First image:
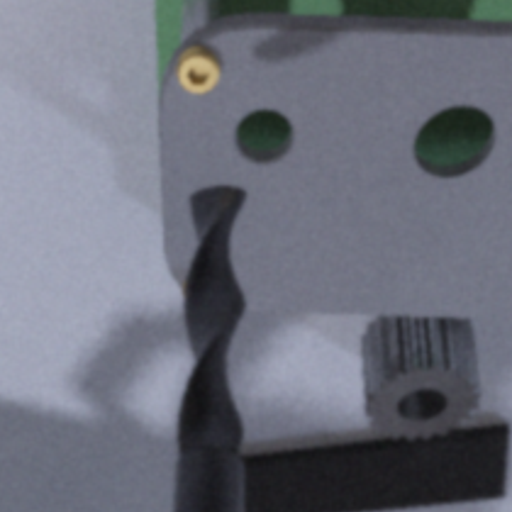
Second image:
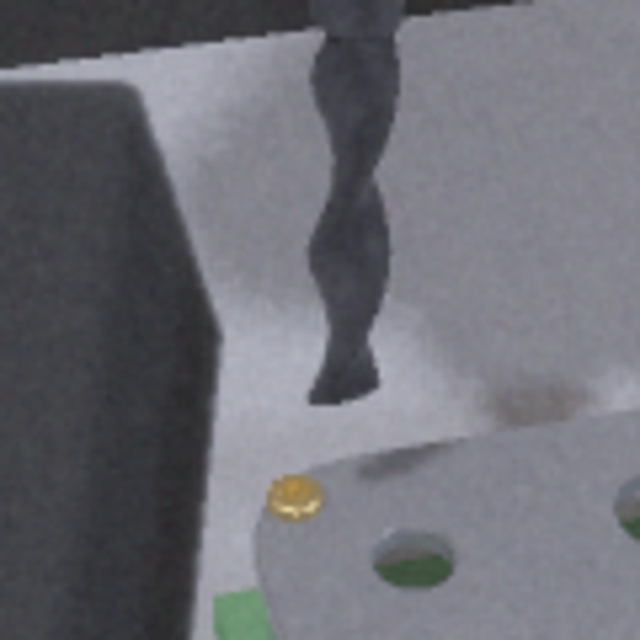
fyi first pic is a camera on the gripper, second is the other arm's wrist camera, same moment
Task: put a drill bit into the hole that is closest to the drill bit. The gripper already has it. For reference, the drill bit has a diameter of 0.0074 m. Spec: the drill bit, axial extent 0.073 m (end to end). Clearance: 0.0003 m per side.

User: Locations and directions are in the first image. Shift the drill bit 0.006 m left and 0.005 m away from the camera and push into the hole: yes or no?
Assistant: No. That move goes the wrong way. Shift the drill bit 0.006 m right and 0.005 m away from the camera. Then push it straight in.
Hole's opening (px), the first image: (264, 137)
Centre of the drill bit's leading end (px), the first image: (218, 196)
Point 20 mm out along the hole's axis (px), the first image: (264, 242)
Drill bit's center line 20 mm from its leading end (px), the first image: (214, 318)
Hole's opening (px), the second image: (413, 557)
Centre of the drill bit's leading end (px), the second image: (343, 390)
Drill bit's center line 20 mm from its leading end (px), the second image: (349, 219)
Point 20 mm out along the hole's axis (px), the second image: (425, 404)
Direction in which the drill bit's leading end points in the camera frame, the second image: [-0.11, 0.74, 0.66]
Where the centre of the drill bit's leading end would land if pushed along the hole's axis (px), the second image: (336, 530)
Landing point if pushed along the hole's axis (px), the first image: (220, 100)
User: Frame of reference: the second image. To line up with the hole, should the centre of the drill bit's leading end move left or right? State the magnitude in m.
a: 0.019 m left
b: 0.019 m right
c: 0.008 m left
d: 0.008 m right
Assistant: d
